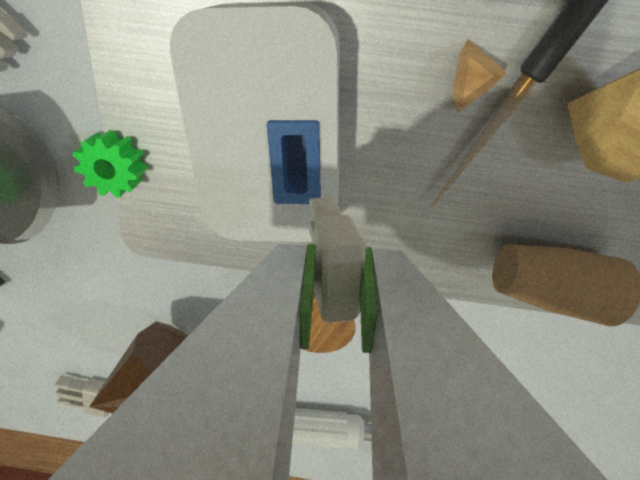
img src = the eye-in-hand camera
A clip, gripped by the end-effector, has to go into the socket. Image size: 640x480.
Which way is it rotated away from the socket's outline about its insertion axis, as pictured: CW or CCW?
CW
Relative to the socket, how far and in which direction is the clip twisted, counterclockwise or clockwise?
It's twisted 2.6° clockwise.
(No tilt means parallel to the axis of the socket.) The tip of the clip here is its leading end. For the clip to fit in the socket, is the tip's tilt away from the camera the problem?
Yes
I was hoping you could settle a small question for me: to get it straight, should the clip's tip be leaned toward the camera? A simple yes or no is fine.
Yes
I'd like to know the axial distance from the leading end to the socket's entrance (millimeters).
24.2 mm
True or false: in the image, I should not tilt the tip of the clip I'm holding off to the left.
True
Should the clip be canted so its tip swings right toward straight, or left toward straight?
Right
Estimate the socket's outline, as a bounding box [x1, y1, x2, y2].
[280, 134, 308, 193]
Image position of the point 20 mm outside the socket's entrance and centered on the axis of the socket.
(286, 191)
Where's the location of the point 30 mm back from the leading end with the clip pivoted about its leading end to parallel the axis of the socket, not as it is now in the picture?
(311, 290)
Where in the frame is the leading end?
(320, 225)
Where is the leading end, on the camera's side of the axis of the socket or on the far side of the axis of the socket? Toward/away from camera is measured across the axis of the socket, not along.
far side
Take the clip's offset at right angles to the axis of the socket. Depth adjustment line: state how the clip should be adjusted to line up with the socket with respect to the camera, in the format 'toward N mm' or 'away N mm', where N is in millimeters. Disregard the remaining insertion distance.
toward 6.3 mm
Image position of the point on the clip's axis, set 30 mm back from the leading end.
(343, 284)
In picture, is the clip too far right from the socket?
Yes
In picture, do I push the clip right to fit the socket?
No
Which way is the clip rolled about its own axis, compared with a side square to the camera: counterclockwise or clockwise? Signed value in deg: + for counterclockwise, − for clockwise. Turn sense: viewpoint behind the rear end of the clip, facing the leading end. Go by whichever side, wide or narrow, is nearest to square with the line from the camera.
-19.3
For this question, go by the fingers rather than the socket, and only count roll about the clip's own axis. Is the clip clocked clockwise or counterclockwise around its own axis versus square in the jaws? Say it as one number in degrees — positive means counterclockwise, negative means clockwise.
0.8
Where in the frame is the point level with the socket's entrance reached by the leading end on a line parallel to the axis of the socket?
(326, 189)
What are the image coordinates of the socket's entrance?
(294, 165)
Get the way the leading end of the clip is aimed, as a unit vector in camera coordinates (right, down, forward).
[-0.16, -0.49, 0.86]
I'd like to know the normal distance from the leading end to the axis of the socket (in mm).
13.9 mm
